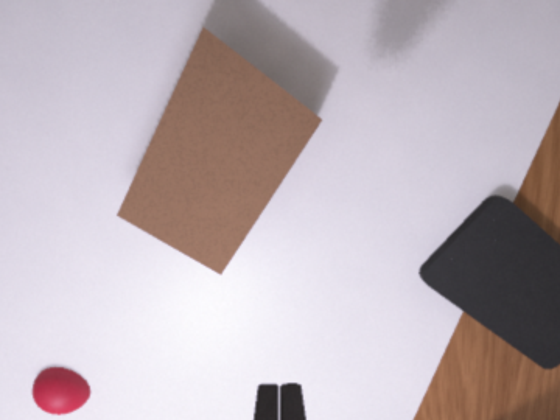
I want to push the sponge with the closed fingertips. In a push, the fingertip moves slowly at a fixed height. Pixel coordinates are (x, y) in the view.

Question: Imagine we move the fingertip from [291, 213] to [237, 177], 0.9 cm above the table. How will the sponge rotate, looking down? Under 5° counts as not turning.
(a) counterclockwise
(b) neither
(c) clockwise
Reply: b
